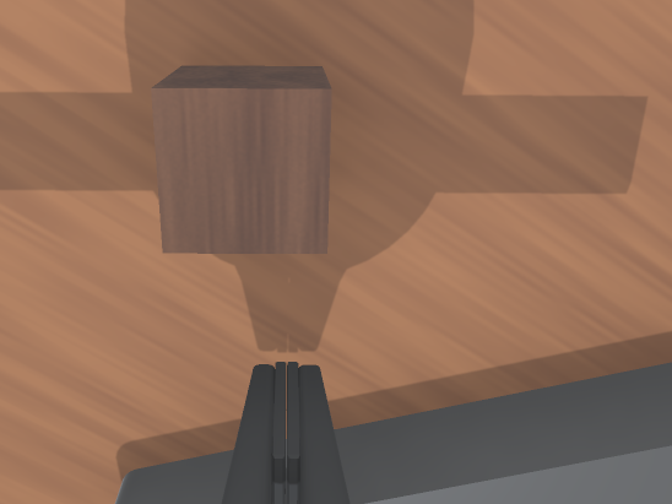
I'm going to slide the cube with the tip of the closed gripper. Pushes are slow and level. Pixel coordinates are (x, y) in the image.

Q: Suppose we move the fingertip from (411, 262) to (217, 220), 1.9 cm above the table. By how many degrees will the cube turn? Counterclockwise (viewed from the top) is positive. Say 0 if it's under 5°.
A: -55
